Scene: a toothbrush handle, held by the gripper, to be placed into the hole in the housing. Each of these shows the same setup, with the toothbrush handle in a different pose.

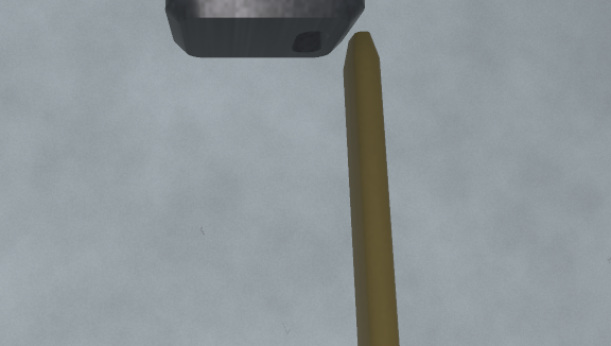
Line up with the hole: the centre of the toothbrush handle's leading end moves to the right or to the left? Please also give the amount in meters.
Left, 0.0071 m
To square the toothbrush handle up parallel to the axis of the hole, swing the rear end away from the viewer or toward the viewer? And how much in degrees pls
0°

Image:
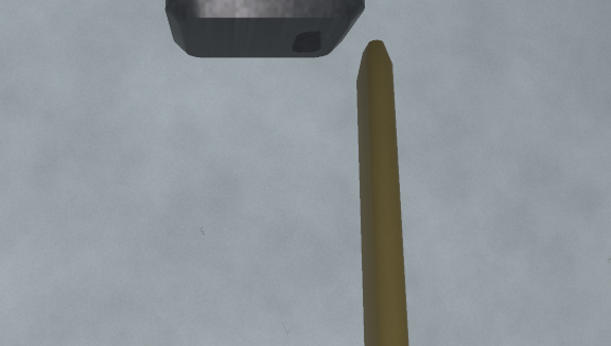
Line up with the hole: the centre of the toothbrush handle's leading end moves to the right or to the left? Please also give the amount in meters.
Left, 0.0091 m
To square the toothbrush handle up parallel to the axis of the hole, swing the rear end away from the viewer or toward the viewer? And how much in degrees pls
Away, 10°

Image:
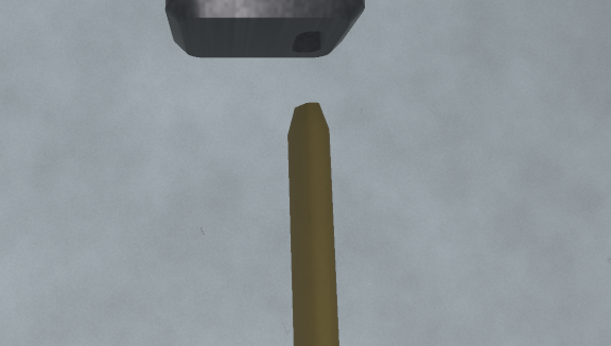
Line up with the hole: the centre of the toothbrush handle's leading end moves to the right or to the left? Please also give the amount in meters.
Right, 0.0007 m
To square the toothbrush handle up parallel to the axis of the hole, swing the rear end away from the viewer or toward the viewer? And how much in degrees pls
0°

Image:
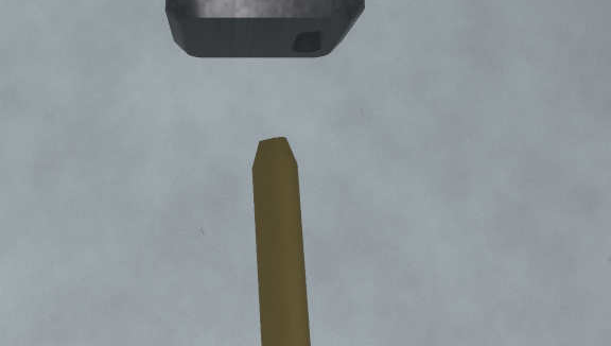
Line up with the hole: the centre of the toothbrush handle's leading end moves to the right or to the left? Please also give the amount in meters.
Right, 0.0059 m
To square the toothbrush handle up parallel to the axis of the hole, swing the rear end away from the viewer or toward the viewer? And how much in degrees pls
0°

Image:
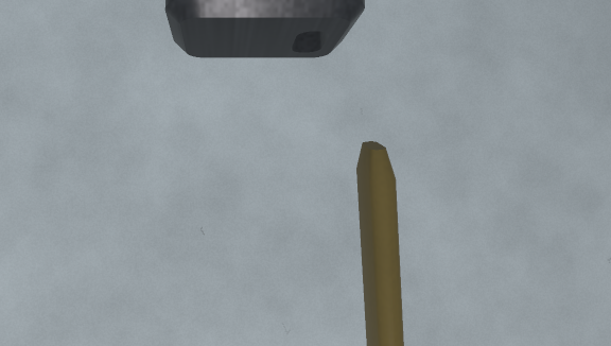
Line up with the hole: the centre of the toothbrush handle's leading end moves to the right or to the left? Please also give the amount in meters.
Left, 0.0083 m
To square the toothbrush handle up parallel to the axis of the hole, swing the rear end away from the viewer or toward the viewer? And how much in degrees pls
Toward, 20°

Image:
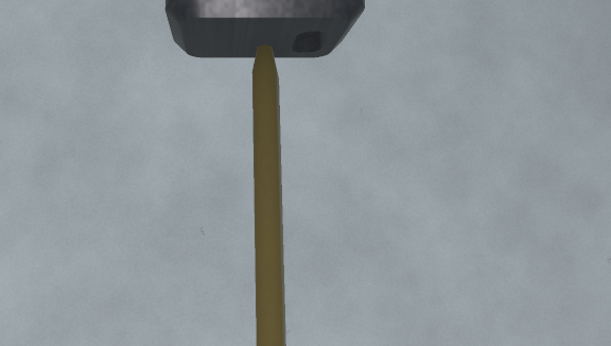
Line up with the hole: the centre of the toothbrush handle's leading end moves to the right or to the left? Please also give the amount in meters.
Right, 0.0066 m
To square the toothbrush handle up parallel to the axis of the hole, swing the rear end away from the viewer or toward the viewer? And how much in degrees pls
0°

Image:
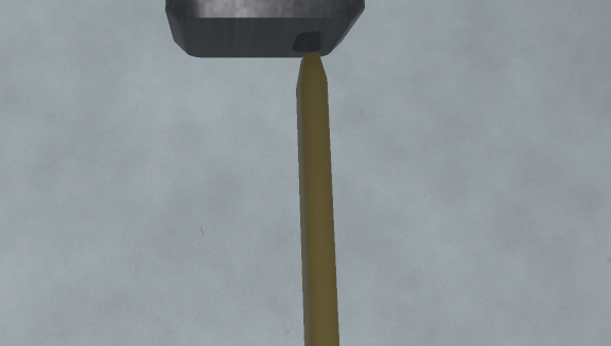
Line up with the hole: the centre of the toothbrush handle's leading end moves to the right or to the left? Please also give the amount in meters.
0.0000 m
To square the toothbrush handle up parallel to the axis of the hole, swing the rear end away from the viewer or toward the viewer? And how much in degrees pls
0°
